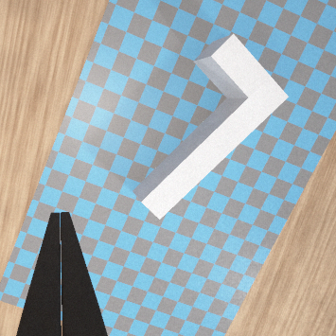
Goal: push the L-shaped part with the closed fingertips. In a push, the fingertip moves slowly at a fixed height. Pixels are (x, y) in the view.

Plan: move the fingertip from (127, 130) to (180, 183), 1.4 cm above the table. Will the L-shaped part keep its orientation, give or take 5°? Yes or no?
No
